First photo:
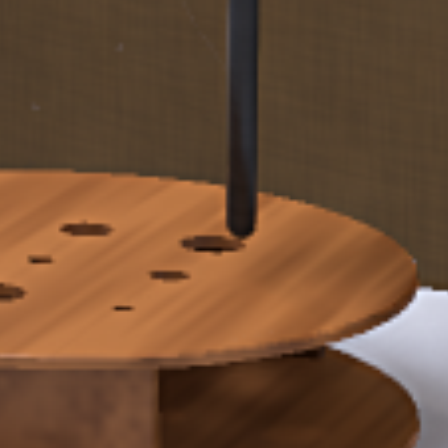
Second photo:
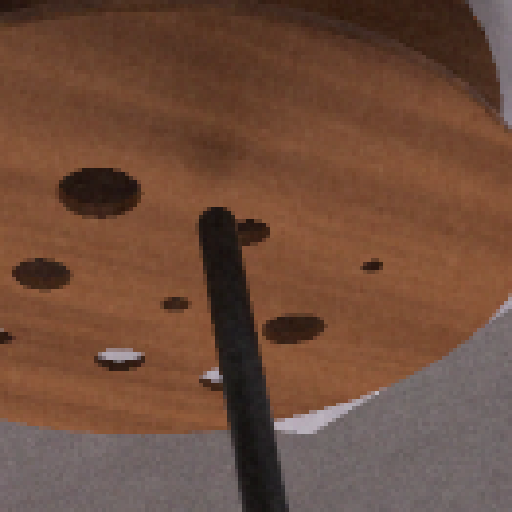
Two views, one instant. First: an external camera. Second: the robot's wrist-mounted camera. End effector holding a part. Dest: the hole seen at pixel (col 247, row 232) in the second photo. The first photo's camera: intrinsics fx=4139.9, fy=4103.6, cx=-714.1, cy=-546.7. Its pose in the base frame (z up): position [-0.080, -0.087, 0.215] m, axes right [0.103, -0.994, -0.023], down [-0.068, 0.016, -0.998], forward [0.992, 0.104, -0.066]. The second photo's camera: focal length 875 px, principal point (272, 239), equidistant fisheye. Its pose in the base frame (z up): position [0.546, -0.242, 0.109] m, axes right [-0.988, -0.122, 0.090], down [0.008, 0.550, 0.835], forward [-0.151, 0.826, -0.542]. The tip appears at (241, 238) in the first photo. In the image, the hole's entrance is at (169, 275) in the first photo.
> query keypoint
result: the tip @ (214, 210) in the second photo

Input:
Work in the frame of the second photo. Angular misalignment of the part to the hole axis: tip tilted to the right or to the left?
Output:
left
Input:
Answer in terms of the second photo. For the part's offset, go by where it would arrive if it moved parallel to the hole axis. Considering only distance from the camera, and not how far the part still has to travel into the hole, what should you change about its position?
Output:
Move it farther from the camera
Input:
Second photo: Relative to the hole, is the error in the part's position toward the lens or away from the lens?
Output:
Toward the lens
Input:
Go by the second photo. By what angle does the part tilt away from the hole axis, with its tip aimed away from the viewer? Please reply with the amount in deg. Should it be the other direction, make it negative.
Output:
0
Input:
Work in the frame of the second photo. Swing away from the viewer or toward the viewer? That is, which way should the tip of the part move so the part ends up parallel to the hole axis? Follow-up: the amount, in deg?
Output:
0 degrees
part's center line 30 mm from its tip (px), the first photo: (243, 44)
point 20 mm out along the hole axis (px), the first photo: (168, 143)
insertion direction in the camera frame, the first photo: [0.02, 1.00, 0.07]
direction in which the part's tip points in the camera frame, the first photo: [0.02, 0.99, 0.14]
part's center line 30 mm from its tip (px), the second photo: (258, 466)
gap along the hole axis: 4.4 mm
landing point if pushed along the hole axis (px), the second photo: (212, 179)
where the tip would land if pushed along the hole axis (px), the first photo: (241, 266)
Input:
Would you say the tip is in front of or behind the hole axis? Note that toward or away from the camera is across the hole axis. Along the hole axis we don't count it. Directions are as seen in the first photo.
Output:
behind
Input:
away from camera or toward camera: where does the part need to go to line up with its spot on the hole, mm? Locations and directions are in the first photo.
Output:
toward camera, 6.3 mm
